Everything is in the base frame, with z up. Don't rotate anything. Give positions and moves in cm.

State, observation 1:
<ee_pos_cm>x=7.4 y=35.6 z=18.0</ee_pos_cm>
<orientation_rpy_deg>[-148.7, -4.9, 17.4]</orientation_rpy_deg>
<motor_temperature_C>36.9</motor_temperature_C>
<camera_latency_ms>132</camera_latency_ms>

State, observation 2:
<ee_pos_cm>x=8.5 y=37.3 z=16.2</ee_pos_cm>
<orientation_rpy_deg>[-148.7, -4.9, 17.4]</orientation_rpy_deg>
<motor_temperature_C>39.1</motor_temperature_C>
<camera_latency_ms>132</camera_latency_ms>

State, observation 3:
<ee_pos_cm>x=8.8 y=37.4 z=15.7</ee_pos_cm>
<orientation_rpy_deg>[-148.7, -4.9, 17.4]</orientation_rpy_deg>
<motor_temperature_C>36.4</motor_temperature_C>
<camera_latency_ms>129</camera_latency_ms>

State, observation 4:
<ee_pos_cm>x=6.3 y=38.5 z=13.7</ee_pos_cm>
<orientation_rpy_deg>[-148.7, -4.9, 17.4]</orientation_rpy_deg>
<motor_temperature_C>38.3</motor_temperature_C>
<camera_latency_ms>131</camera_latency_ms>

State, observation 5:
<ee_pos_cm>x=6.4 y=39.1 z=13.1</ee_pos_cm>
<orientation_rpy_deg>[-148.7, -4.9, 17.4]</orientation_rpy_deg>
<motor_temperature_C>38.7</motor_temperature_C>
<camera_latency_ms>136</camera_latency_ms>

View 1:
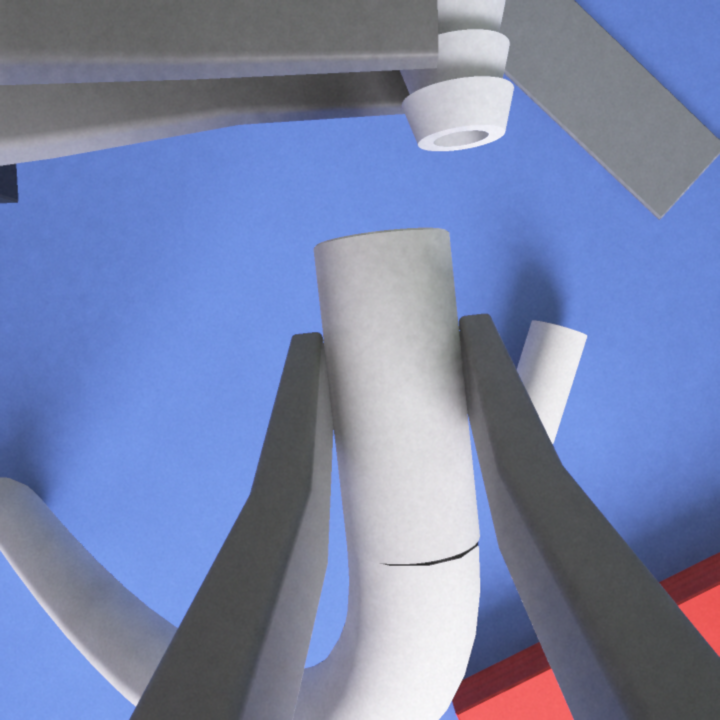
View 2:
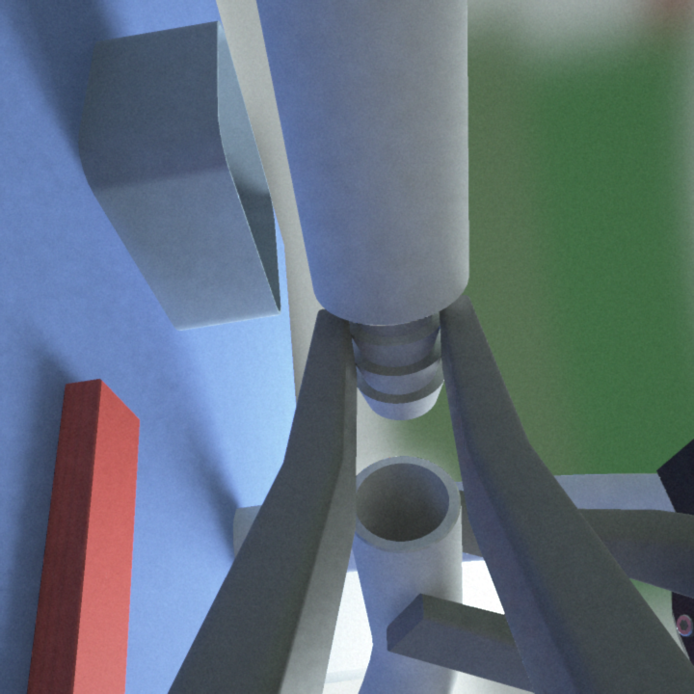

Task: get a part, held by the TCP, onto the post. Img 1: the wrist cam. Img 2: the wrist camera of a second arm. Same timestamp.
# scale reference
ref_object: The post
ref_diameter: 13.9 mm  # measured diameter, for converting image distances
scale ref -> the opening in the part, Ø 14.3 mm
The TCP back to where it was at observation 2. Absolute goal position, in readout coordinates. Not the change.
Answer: x=8.5 y=37.3 z=16.2
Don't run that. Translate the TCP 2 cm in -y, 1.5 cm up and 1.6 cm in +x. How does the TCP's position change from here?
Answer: x=1.6 y=-2.0 z=1.5
